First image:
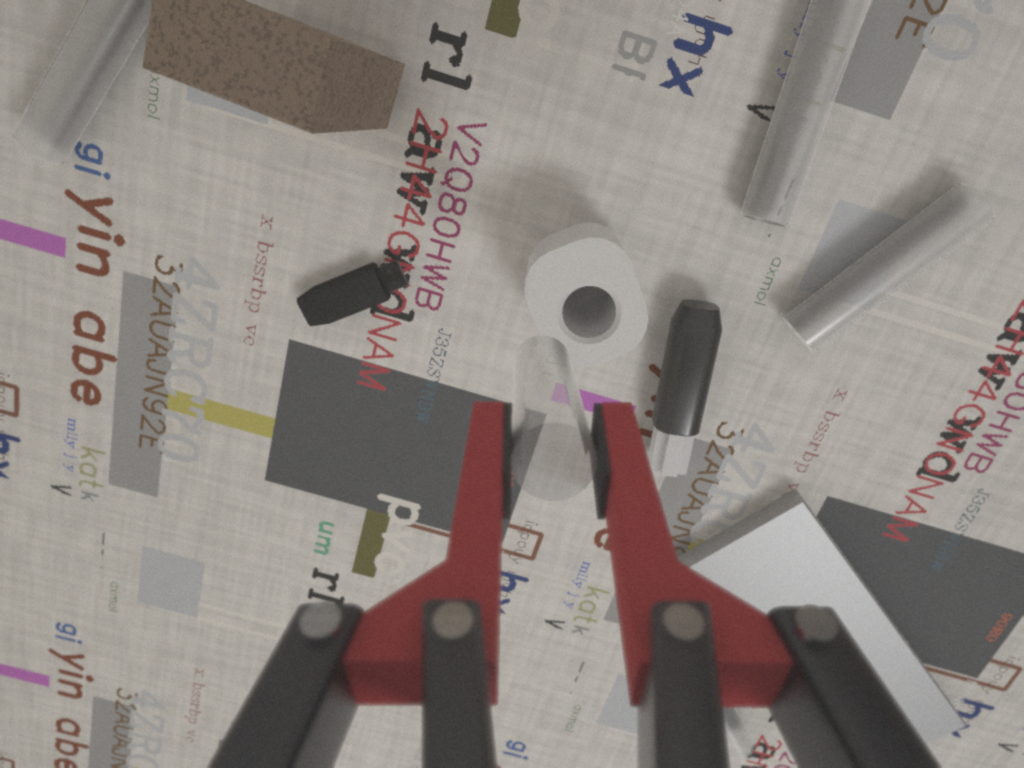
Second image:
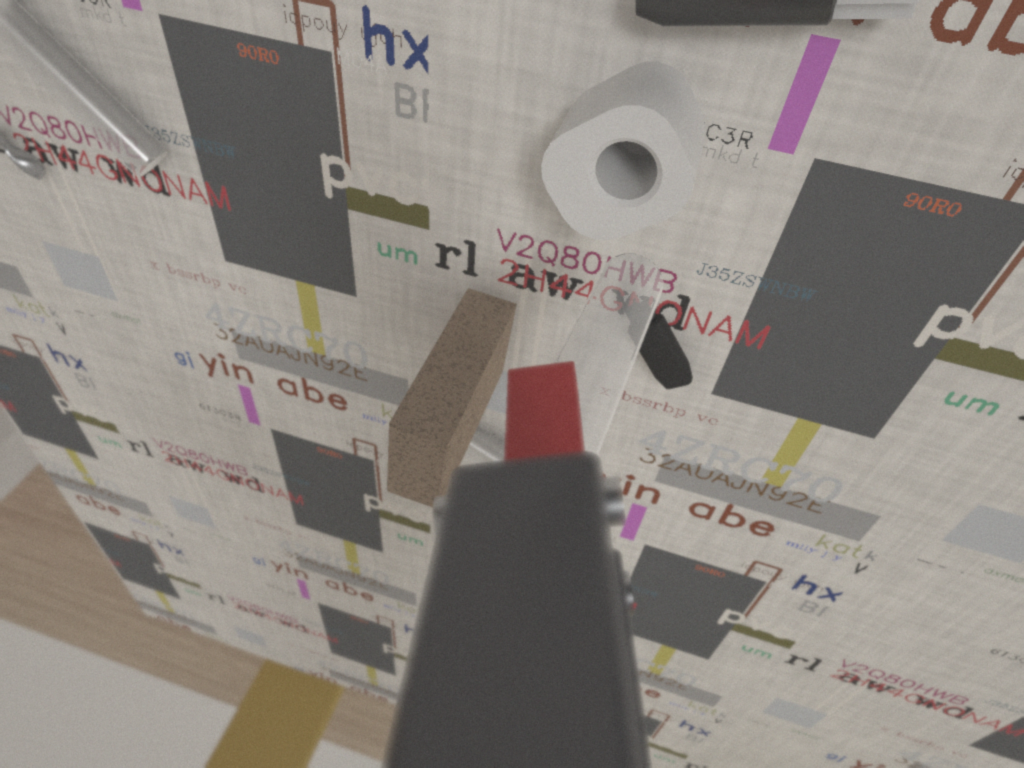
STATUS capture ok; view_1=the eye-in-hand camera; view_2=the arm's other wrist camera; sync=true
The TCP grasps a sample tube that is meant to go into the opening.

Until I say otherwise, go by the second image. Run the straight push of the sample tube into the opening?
Not yet. Tilt the sample tube's back end 4° right, pivoting on its tip. Move the sample tube 9.3 mm left and 9.6 mm to the near side. Then slide it straight in.
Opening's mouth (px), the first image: (589, 313)
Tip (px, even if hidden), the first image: (541, 361)
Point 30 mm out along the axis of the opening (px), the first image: (596, 349)
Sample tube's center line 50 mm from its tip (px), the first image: (551, 444)
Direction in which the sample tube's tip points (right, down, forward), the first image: [0.00, -0.31, 0.95]
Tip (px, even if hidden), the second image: (633, 278)
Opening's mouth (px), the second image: (624, 174)
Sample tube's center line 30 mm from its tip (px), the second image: (594, 363)
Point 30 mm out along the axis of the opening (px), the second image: (598, 243)
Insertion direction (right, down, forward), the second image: [0.29, -0.68, 0.68]
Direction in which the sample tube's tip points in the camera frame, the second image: [0.36, -0.63, 0.68]
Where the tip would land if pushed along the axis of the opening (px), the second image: (650, 221)
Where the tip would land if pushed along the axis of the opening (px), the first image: (543, 331)
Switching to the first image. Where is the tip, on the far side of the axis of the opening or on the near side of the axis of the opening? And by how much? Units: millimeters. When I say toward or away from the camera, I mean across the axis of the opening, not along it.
Far side, 4.1 mm
